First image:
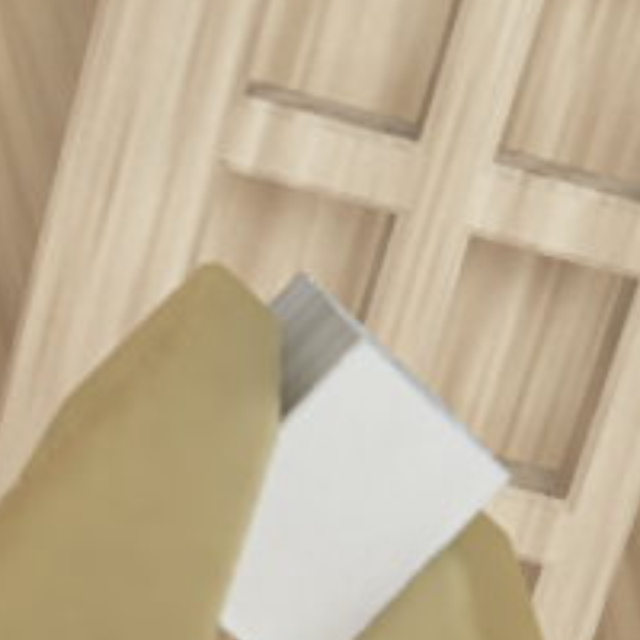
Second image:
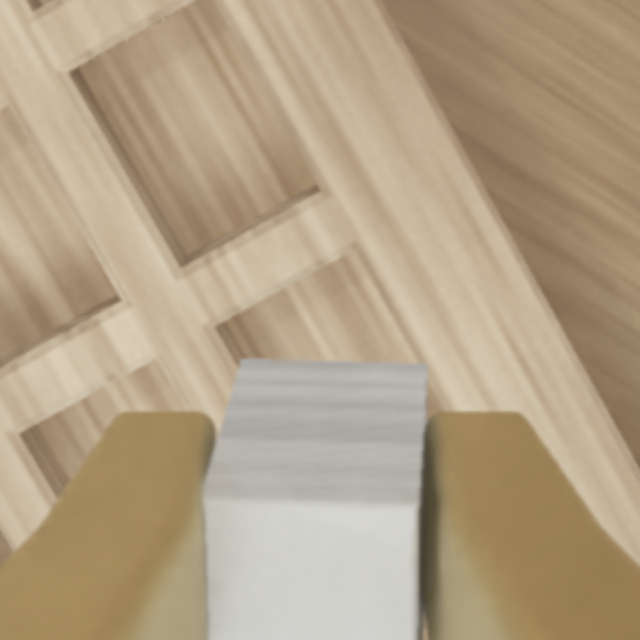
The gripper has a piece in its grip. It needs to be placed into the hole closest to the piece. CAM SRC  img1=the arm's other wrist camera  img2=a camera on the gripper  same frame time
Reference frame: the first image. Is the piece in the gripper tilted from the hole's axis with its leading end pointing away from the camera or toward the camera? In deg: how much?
Away, 6°
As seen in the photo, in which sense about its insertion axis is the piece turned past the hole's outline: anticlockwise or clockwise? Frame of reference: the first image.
clockwise
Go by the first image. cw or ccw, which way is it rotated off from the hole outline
cw
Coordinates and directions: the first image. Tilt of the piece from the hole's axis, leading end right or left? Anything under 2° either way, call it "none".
Left
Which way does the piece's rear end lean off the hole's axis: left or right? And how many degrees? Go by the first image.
Right, 11°
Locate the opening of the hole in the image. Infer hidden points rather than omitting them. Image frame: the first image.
(277, 309)
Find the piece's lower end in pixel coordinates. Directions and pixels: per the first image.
(274, 430)
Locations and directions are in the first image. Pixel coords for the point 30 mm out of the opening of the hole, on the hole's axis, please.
(272, 442)
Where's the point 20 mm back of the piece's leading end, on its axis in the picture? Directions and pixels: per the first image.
(328, 514)
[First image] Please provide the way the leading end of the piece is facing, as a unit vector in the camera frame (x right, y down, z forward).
[-0.18, -0.25, 0.95]
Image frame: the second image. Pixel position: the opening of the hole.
(338, 386)
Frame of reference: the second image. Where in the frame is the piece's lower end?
(335, 477)
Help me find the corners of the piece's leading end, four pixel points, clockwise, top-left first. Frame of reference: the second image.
(242, 356), (427, 361), (425, 593), (248, 586)
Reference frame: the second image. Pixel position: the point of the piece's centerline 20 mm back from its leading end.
(312, 626)
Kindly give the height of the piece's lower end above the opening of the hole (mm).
27.6 mm
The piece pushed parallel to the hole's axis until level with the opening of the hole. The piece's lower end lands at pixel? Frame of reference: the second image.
(337, 386)
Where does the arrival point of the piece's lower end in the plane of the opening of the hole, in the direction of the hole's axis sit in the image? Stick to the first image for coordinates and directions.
(278, 309)
